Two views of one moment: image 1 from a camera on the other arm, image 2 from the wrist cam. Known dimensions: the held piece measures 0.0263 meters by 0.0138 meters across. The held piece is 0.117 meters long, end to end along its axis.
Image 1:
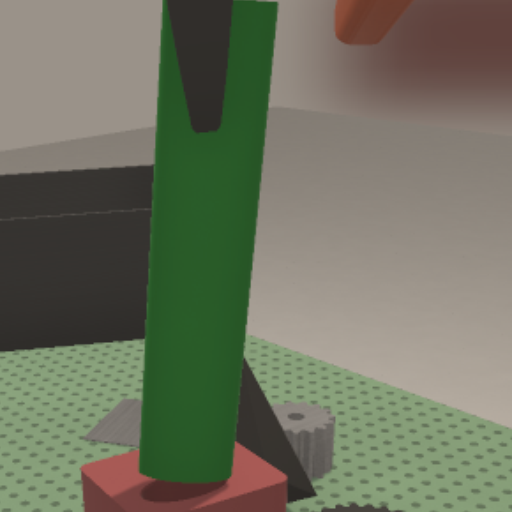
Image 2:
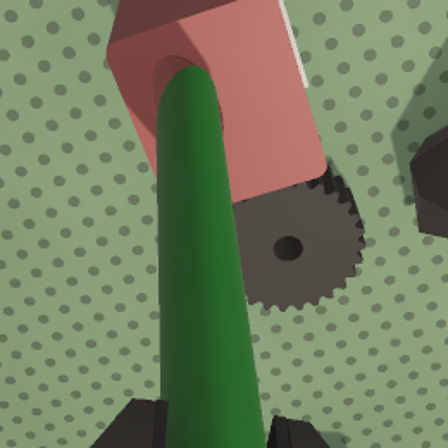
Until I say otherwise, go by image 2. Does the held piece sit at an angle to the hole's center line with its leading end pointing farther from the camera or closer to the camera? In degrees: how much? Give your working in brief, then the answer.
If it were straight, the held piece would be seen about 24° from end-on
It's seen about 30° from end-on
Its back end leans 30 - 24 = 6° farther from the camera, so its leading end points closer to the camera
So: closer, 6°

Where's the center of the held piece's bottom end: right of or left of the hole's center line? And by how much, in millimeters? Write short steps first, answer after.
Leading end at x=186, y=117, hole at x=187, y=110
Gap along the axis ≈ 4.1 mm
Pushed straight in, it lands at x=186, y=110
Its miss has a component of 0.5 px left
Scale that way ≈ 4.27 px/mm
Offset = 0.5 / 4.27 = 0.1 mm
So: left, 0.1 mm

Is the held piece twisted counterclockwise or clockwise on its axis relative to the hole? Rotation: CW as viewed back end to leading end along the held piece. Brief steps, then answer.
Across its leading end, its midline runs from x=157, y=113 to x=215, y=120
Matched to the hole, that would run from x=158, y=126 to x=214, y=108
So it's rolled about 28° clockwise
So: clockwise
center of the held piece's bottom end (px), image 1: x=185, y=472
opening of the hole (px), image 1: x=185, y=485
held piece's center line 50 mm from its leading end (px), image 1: x=198, y=294
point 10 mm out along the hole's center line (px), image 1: x=184, y=453
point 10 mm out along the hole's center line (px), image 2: x=186, y=127
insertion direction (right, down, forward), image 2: [-0.01, -0.48, 0.88]
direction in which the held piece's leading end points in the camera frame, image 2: [-0.06, -0.56, 0.82]
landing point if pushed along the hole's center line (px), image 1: x=185, y=485

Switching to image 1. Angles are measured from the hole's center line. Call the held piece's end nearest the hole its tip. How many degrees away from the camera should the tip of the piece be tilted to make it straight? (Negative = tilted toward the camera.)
4°

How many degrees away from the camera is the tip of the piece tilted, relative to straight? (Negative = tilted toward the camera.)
-4°
